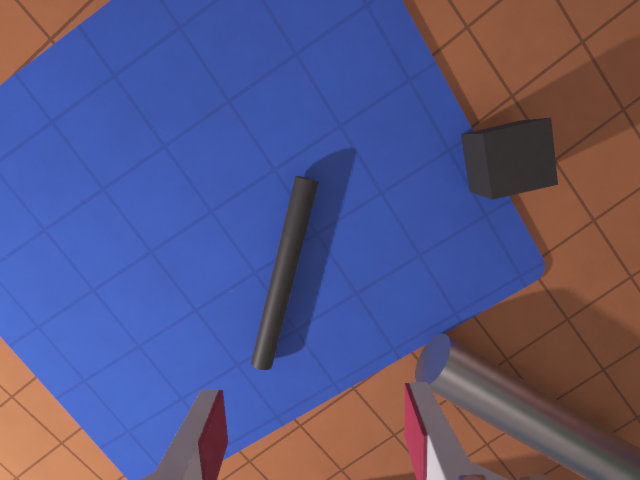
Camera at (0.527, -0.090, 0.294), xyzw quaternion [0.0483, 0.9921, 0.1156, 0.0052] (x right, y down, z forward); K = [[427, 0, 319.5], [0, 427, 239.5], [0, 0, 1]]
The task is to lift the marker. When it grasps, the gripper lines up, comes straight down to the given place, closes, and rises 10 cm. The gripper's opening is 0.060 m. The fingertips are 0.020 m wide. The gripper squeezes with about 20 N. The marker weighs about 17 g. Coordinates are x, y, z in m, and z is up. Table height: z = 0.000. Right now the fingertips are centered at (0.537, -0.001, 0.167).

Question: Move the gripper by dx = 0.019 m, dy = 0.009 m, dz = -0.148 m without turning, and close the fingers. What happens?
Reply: The fingers miss it, and close on air.

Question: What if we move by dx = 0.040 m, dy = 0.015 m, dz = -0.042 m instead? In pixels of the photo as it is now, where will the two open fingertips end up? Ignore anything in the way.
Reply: (160, 393) and (296, 388)

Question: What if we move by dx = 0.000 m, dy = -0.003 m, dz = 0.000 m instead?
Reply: (224, 408) and (403, 401)

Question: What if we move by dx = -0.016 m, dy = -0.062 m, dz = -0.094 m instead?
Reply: (276, 193) and (392, 188)

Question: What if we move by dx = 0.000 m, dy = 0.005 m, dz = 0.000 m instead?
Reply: (228, 428) and (404, 421)

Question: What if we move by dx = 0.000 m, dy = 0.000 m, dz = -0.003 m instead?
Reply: (227, 410) and (402, 404)

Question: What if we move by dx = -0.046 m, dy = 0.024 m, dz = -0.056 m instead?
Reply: (354, 377) and (480, 372)
